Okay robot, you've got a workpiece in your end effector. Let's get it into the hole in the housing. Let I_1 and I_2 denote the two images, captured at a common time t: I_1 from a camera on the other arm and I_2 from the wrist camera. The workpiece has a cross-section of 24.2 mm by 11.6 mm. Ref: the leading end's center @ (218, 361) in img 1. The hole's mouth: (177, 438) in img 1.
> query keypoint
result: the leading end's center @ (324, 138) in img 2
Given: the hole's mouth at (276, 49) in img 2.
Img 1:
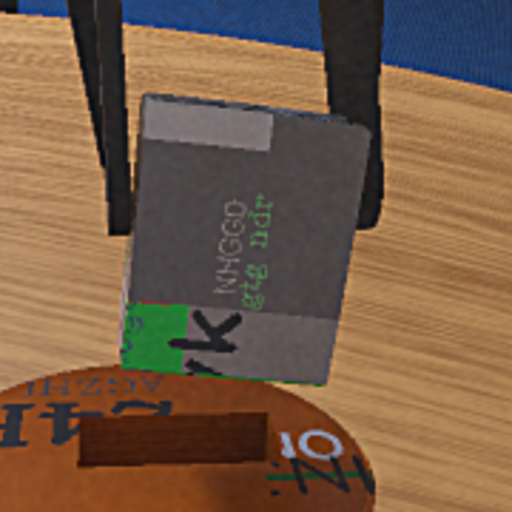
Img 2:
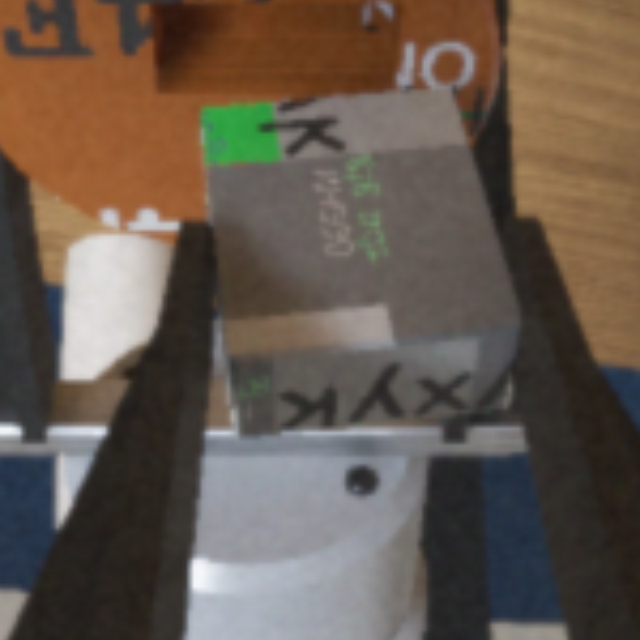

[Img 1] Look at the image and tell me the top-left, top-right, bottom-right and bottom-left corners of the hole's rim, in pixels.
(78, 417), (268, 412), (284, 461), (77, 467)
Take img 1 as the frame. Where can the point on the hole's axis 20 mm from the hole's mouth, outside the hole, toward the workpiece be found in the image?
(179, 290)
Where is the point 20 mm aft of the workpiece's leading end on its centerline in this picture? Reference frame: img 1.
(241, 199)
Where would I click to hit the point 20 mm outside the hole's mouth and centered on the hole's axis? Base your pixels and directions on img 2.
(276, 196)
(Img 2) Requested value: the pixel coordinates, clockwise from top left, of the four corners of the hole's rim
(149, 3), (403, 2), (395, 93), (156, 93)
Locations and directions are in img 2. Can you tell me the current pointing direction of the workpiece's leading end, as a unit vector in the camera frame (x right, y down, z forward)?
[-0.13, -0.67, 0.73]
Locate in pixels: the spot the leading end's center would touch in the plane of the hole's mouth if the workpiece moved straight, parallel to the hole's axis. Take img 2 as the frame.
(321, 58)
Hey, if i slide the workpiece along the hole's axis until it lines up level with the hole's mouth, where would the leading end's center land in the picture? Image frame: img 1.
(216, 442)
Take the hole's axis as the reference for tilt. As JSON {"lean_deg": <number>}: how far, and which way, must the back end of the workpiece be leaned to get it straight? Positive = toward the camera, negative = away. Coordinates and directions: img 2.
{"lean_deg": -4}
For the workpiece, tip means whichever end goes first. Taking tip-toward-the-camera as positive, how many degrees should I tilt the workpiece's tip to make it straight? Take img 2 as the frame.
4 degrees
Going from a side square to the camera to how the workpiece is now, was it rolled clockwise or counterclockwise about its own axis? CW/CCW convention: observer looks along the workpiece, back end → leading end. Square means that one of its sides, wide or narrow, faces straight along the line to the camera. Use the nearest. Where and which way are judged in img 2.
Clockwise
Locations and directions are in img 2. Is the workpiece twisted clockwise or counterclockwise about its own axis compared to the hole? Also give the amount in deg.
0 degrees
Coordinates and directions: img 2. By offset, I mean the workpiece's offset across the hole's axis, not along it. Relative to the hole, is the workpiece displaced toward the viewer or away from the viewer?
Away from the viewer
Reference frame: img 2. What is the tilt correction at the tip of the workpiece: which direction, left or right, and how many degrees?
Right, 7°
